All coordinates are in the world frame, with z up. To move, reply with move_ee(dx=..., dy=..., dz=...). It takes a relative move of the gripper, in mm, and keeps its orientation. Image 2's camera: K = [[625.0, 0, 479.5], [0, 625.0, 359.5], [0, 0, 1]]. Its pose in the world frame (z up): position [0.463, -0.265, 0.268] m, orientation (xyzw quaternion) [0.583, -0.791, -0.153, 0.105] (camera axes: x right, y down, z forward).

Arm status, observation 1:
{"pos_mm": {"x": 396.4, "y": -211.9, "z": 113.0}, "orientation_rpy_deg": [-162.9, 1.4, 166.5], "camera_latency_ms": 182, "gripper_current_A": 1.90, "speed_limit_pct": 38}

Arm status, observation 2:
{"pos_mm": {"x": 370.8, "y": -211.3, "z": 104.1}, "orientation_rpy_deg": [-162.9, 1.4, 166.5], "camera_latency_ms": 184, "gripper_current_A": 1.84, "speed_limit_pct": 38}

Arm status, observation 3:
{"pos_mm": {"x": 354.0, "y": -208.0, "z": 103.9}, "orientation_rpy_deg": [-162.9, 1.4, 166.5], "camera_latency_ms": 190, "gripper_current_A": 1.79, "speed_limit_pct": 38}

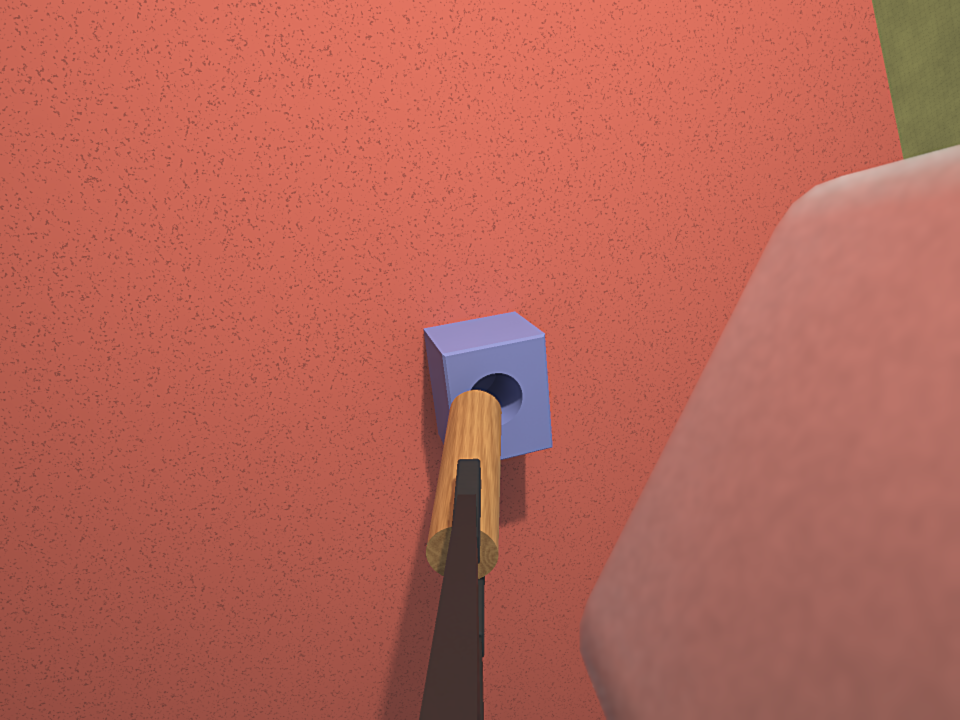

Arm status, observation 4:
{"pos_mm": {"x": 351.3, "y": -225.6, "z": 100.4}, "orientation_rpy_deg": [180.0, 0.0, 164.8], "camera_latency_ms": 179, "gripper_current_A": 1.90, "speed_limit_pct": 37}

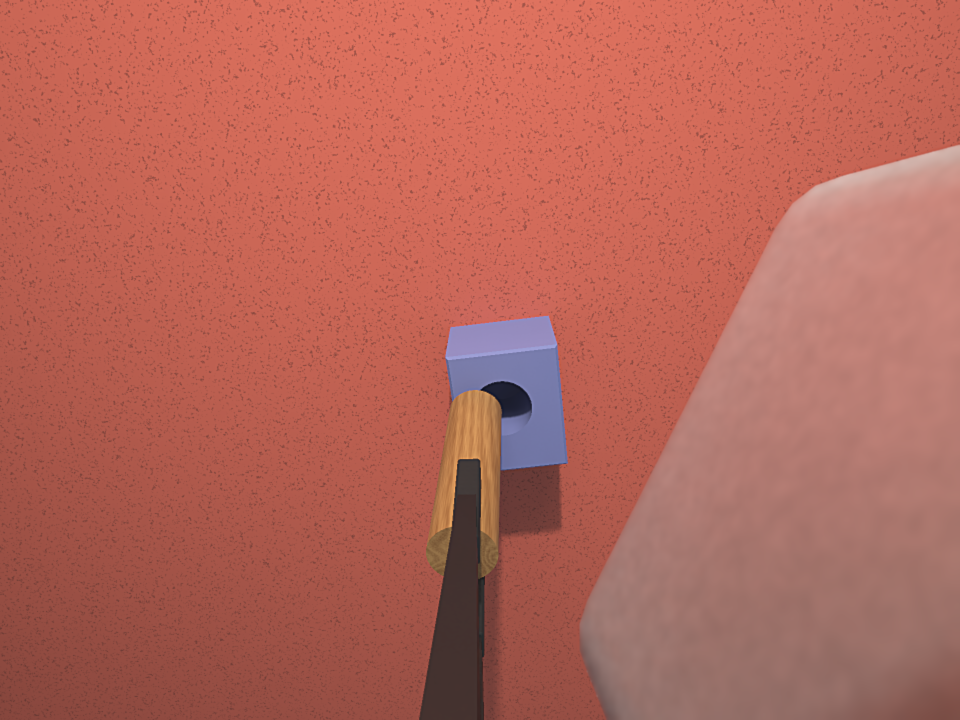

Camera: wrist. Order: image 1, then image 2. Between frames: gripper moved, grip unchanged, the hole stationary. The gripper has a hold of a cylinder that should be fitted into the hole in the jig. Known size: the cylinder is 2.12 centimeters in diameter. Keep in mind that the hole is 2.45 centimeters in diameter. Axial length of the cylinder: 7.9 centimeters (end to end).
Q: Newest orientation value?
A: [180.0, 0.0, 164.8]

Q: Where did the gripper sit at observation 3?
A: {"x": 354.0, "y": -208.0, "z": 103.9}

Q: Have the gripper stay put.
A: move_ee(dx=0.0, dy=0.0, dz=0.0)
